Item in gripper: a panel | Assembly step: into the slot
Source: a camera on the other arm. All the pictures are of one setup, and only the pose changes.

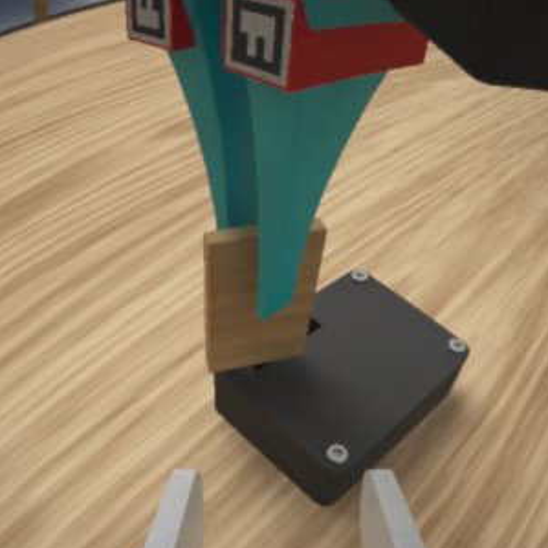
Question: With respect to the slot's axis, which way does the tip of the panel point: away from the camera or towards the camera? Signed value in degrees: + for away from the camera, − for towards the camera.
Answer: 1.3
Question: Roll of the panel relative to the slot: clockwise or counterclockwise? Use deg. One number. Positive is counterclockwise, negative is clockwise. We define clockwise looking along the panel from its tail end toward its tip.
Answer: -26.5
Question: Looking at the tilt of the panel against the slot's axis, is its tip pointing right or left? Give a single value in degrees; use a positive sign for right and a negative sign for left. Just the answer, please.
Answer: -0.8
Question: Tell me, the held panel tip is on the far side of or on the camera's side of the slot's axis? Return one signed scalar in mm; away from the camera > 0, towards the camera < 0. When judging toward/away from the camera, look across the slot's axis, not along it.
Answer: -12.9
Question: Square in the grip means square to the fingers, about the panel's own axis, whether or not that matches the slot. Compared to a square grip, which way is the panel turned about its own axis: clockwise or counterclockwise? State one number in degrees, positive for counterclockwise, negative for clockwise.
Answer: -26.5
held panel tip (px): [254, 357]

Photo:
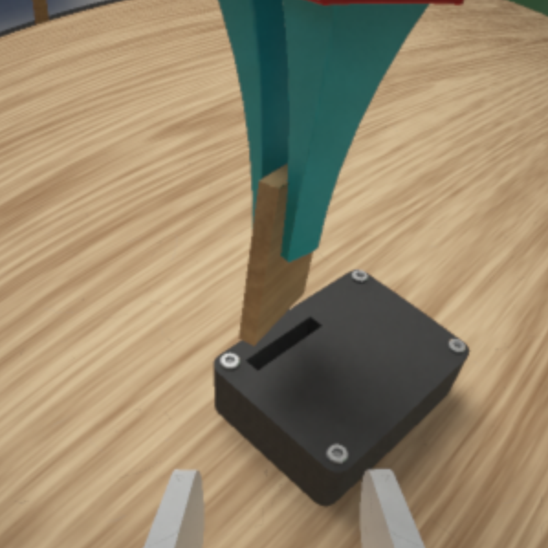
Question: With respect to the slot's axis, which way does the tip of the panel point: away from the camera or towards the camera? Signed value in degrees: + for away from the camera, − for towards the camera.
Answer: -3.9
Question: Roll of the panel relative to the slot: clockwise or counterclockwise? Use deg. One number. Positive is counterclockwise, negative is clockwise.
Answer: 14.9
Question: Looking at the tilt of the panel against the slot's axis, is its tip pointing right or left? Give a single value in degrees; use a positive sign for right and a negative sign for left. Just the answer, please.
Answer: -3.1
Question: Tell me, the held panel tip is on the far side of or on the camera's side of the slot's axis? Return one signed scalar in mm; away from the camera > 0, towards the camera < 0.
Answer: -6.7
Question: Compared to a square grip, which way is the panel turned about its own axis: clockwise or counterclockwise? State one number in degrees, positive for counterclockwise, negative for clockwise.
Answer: 20.3
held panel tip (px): [273, 314]

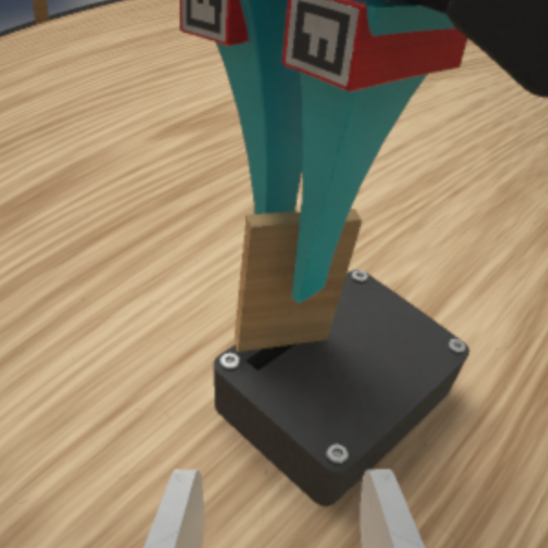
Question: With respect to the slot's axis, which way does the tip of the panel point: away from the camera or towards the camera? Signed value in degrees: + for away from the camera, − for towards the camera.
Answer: 2.2
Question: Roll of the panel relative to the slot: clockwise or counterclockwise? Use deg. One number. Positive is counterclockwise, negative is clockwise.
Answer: -29.1
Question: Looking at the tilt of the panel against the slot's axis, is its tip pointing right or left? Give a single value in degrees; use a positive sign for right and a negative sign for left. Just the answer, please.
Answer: -2.7
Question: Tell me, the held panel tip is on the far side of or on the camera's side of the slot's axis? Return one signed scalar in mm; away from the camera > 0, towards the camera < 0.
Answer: -2.4
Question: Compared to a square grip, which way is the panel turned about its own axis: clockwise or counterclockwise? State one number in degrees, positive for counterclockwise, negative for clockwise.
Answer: -29.1
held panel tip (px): [281, 339]

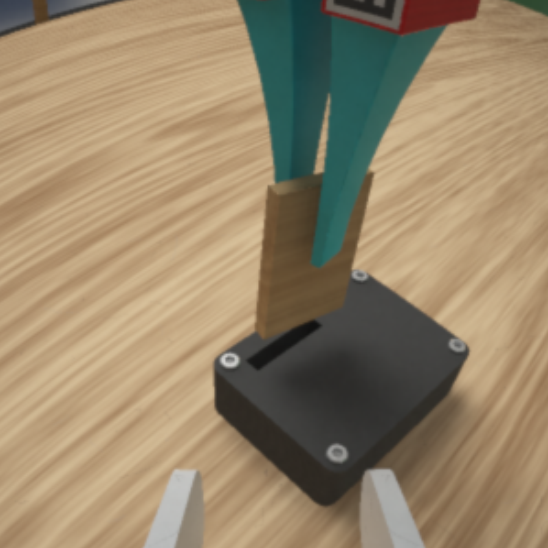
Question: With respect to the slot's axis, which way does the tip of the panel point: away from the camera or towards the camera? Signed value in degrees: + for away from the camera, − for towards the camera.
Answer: -1.1
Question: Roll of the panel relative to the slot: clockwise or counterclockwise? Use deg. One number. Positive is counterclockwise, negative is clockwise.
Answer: -10.5
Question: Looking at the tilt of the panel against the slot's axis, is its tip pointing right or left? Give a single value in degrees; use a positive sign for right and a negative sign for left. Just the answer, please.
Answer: -0.5
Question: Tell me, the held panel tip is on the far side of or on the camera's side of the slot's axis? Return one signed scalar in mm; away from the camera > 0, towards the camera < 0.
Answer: -2.0
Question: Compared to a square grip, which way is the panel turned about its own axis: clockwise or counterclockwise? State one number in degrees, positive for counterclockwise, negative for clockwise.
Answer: -19.3
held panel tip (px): [300, 317]

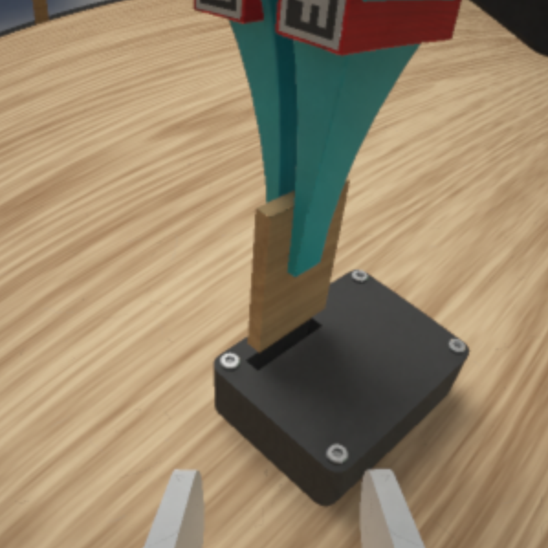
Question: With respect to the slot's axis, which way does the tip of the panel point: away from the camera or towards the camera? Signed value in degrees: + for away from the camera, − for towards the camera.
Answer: 0.0
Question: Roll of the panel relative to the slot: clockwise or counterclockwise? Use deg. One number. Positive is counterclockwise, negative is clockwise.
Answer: 0.0
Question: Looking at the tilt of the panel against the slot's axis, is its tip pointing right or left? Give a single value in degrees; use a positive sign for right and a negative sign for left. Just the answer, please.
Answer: 0.0
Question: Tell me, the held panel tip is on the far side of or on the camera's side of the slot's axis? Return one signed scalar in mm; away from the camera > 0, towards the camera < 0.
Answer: 0.0
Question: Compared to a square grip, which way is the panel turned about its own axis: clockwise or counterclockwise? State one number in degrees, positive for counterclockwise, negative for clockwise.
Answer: 0.0
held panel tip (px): [287, 325]

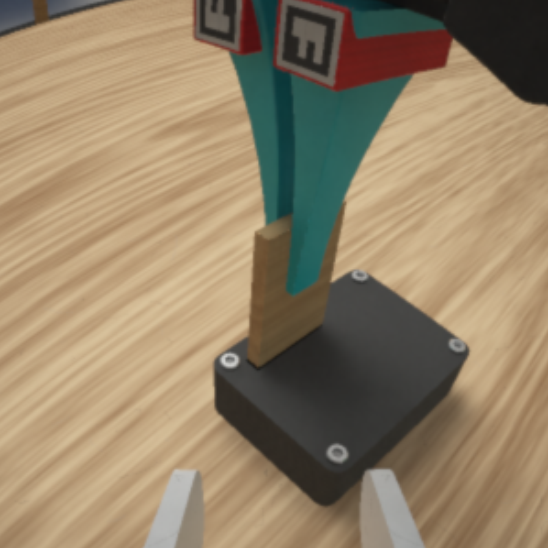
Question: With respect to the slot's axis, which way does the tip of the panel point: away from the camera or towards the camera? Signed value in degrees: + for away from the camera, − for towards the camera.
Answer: 0.1
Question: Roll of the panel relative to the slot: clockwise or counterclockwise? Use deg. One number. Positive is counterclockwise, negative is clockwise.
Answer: 0.0
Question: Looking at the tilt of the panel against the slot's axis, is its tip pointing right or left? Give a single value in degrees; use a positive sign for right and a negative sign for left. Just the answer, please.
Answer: 0.1
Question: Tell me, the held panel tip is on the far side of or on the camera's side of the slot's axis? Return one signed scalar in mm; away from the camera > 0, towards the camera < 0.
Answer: -0.2
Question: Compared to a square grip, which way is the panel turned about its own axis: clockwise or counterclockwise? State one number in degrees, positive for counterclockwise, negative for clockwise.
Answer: 0.0
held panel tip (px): [286, 340]

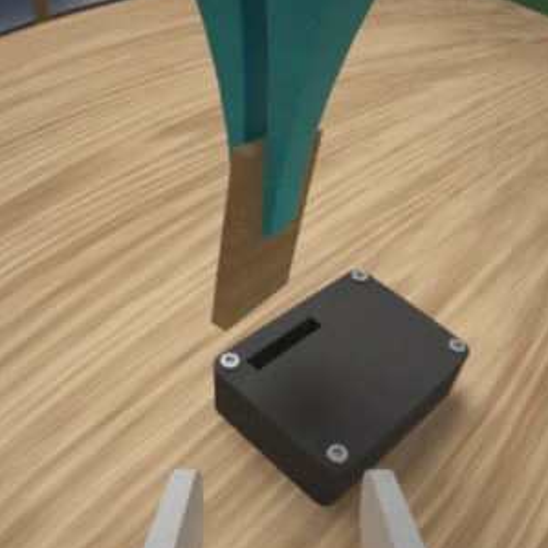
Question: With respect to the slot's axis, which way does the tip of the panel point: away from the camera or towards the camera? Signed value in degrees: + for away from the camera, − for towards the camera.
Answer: -5.9
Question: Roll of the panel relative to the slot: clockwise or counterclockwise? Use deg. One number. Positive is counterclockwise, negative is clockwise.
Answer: 11.1
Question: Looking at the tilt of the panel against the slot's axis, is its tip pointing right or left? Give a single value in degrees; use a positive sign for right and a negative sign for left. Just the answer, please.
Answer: -4.9
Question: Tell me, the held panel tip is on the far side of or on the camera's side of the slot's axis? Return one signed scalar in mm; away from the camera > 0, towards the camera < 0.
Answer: -11.3
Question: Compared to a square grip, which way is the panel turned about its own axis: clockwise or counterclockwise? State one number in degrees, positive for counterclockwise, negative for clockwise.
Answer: 0.1
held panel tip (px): [251, 302]

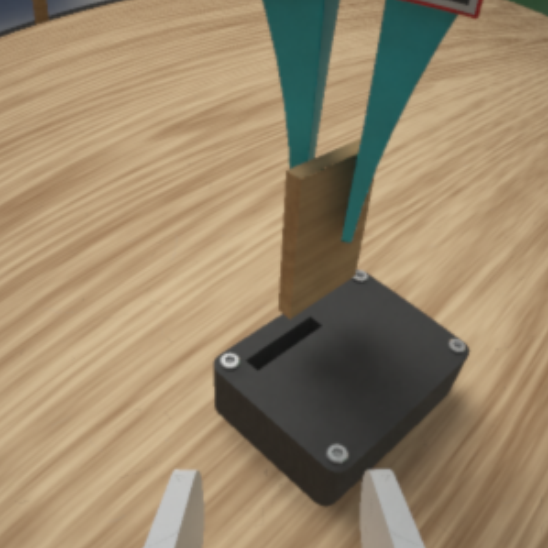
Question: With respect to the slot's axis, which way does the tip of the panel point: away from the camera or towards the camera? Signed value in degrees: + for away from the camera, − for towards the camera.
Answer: 2.5
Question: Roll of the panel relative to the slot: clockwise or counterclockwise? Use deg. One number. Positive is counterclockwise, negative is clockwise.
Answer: -0.9
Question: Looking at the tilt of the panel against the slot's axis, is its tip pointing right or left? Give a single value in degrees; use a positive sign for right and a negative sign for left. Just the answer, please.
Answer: 2.0
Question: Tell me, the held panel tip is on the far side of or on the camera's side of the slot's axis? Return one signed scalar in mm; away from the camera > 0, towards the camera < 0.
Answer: 7.5
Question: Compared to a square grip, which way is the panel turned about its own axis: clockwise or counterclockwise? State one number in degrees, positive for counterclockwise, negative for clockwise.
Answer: -31.2
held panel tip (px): [318, 292]
